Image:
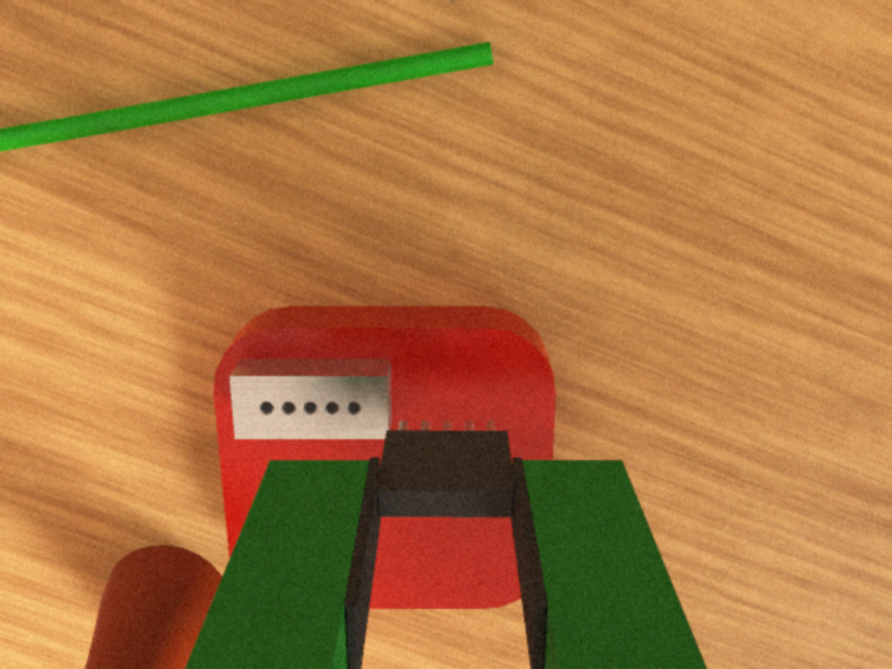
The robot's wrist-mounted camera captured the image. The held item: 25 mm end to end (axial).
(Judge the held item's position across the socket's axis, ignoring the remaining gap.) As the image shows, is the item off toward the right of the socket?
Yes
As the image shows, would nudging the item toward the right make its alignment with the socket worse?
Yes
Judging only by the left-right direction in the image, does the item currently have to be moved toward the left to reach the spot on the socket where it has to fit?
Yes
